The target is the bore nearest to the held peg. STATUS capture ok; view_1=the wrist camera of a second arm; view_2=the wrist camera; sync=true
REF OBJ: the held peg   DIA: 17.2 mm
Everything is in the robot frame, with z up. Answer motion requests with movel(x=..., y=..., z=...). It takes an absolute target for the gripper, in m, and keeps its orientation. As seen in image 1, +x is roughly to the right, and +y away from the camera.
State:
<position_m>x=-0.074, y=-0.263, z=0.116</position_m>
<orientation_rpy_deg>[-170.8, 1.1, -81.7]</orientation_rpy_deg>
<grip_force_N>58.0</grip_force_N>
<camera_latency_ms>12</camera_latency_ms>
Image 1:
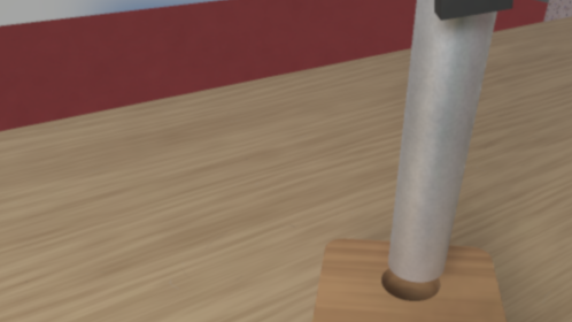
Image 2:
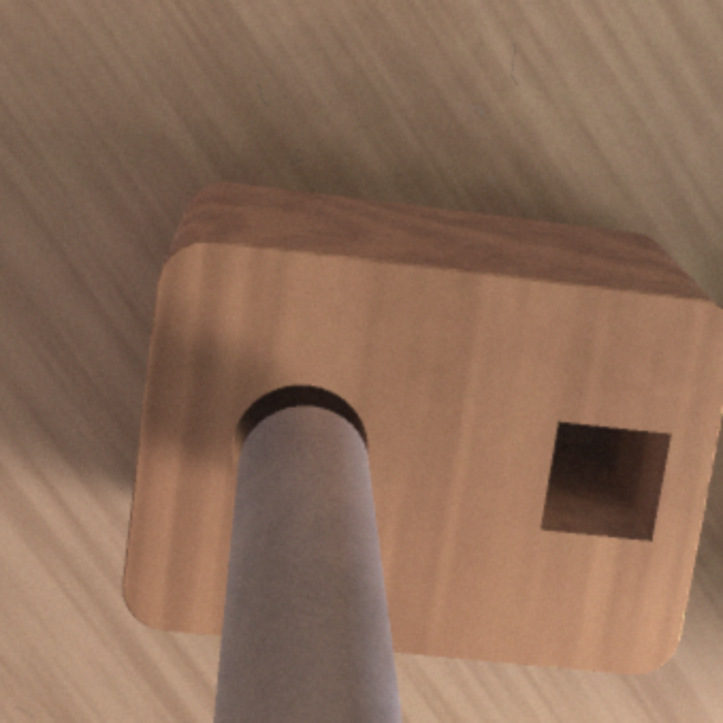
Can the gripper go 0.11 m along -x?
movel(x=-0.184, y=-0.263, z=0.116)
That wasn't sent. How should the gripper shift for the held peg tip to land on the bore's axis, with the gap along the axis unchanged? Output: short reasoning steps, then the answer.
Now at x=-0.074, y=-0.263, z=0.116
Move by x=-0.001, y=0.000, z=0.000
x: -0.074 - 0.001 = -0.075
y: -0.263 + 0.000 = -0.263
z: 0.116 + 0.000 = 0.116
=> movel(x=-0.075, y=-0.263, z=0.116)
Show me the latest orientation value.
[-170.8, 1.1, -81.7]
